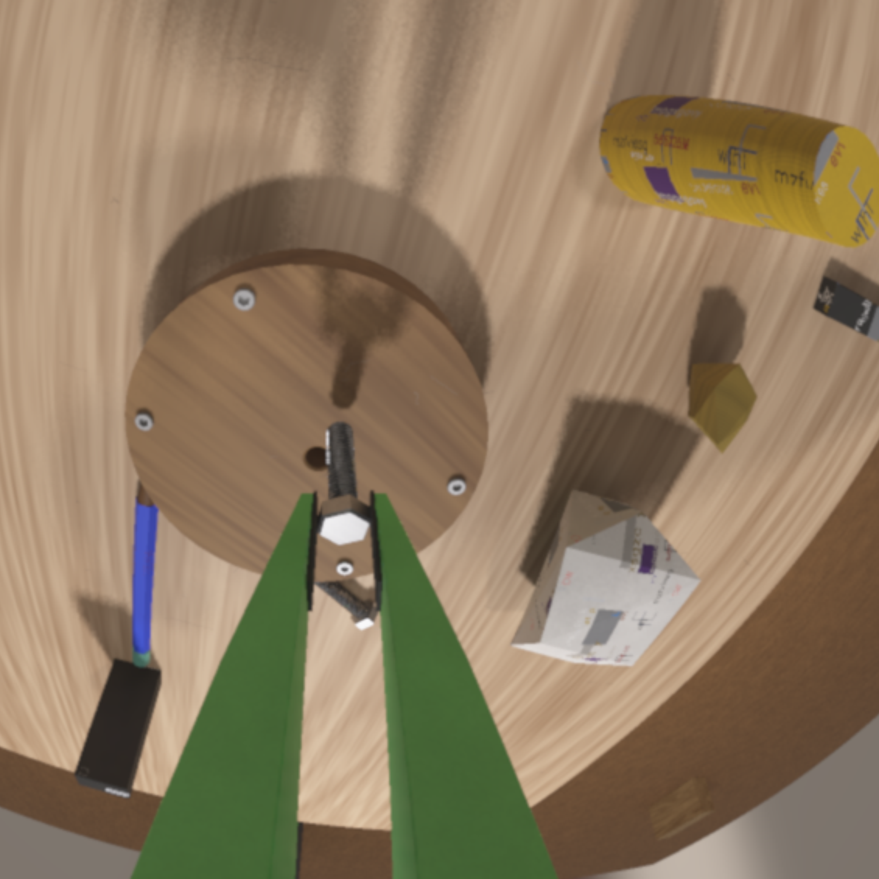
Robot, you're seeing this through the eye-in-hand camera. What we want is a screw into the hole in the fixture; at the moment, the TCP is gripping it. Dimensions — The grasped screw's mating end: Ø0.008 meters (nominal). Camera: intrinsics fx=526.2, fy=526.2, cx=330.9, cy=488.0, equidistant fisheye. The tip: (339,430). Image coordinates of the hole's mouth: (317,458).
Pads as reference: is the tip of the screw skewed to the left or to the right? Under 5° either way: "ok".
ok
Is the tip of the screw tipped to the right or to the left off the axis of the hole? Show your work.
Tip at (339,430)
30 mm back along its center line: (343,506)
If it were straight, that would be at (335,490)
The difference has a component of 9.7 px to the right
At about 3.93 px/mm, that's 9.7 / 3.93 = 2.5 mm
Its rear end leans asin(2.5 / 30) = 5° that way, so its tip points to the left
Answer: Left
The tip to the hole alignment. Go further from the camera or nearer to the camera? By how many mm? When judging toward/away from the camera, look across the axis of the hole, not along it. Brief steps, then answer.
Tip at (339,430), hole at (317,458)
Gap along the axis ≈ 8.2 mm
Pushed straight in, it lands at (340,417)
Its miss has a component of 43.0 px nearer to the camera
Scale that way ≈ 2.68 px/mm
Offset = 43.0 / 2.68 = 16.0 mm
Answer: Further, 16.0 mm
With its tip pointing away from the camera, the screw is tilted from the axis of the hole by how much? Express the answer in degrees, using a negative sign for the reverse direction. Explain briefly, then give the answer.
Tip at (339,430)
30 mm back along its center line: (343,506)
If it were straight, that would be at (335,490)
The difference has a component of 16.3 px further from the camera
At about 3.13 px/mm, that's 16.3 / 3.13 = 5.2 mm
Its rear end leans asin(5.2 / 30) = 10° that way, so its tip points nearer to the camera
Answer: -10
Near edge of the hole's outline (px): (318,447)
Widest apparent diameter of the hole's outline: 26 px
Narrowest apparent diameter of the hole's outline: 22 px
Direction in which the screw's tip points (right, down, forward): [-0.02, -0.73, 0.69]
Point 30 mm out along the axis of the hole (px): (310,516)
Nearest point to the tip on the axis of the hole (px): (316,472)
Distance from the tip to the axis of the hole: 17.1 mm
